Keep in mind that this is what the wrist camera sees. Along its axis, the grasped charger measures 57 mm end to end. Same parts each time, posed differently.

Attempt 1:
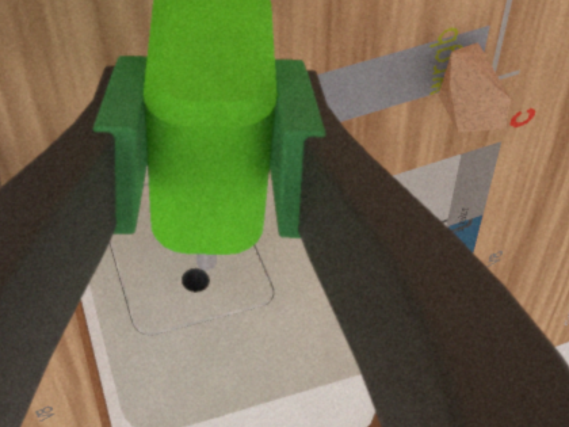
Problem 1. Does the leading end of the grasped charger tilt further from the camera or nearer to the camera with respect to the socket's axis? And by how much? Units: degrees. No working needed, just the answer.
2 deg further
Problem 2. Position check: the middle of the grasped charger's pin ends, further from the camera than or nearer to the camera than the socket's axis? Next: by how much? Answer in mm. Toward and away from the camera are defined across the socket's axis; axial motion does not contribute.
1 mm further
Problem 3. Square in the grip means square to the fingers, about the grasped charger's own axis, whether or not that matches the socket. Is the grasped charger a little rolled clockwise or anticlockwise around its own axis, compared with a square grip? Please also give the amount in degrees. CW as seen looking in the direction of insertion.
0 deg

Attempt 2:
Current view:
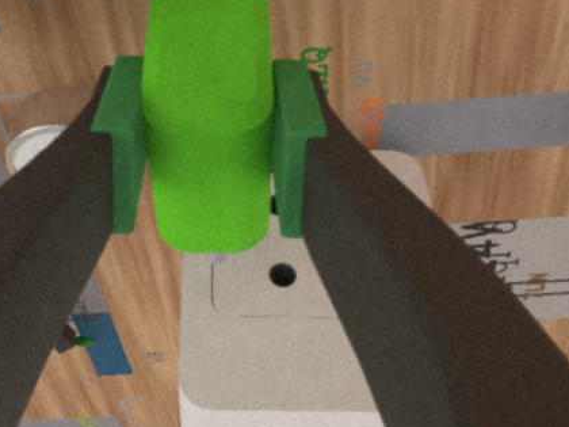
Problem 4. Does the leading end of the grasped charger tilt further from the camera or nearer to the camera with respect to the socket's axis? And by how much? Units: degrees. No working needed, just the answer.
2 deg further
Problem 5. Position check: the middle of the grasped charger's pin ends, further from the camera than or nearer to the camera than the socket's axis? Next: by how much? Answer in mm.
2 mm nearer
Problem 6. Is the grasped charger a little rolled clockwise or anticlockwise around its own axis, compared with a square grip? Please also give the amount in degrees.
0 deg

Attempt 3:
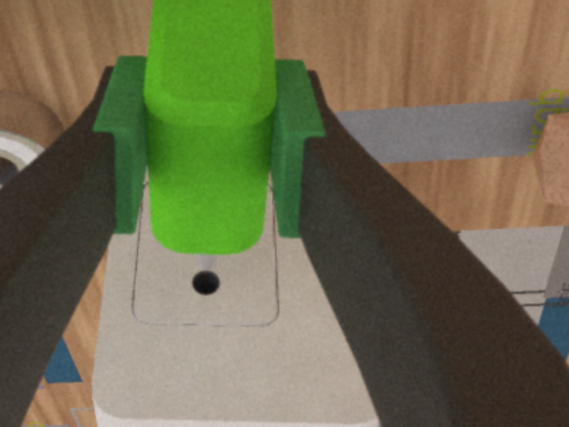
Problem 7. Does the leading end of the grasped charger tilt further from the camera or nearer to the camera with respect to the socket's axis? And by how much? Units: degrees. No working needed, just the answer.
0 deg
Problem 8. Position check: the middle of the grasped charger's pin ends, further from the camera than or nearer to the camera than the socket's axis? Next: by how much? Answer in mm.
0 mm
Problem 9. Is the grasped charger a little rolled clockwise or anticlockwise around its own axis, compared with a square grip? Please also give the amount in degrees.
0 deg

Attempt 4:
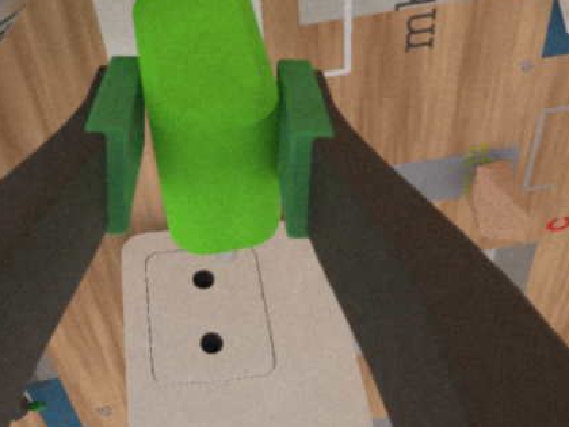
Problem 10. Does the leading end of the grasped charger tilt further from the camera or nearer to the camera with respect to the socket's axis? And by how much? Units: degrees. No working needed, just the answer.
3 deg further
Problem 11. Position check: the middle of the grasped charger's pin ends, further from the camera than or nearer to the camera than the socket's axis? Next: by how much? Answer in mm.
6 mm nearer
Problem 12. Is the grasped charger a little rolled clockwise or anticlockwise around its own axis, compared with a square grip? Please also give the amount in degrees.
10 deg anticlockwise
